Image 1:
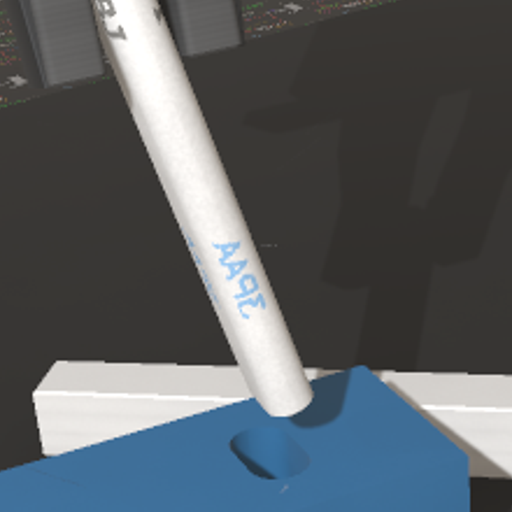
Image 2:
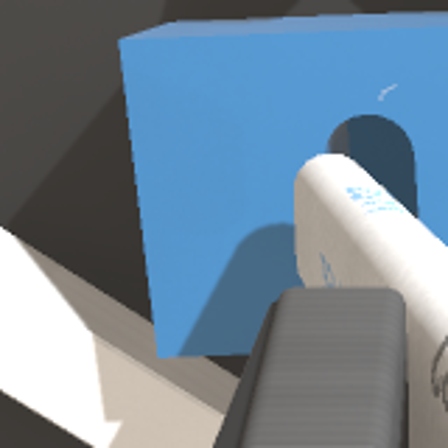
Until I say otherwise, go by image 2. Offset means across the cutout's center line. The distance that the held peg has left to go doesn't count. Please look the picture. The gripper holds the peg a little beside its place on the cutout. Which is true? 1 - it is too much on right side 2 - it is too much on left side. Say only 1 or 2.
2
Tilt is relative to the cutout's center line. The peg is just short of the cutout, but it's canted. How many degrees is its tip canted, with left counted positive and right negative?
+15°
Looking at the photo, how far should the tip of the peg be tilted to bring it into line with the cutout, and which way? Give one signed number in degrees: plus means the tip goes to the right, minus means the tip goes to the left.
15°
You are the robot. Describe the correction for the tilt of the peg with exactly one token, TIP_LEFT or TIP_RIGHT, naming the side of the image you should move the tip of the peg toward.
TIP_RIGHT
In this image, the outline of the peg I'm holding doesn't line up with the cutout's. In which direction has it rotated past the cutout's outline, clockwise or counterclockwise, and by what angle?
Clockwise, 3°.
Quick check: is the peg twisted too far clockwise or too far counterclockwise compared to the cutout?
clockwise
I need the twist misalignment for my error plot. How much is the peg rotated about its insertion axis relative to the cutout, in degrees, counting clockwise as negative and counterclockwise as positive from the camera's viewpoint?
-3°
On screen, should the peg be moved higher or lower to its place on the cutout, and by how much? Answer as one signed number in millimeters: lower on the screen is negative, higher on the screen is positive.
+2.1 mm
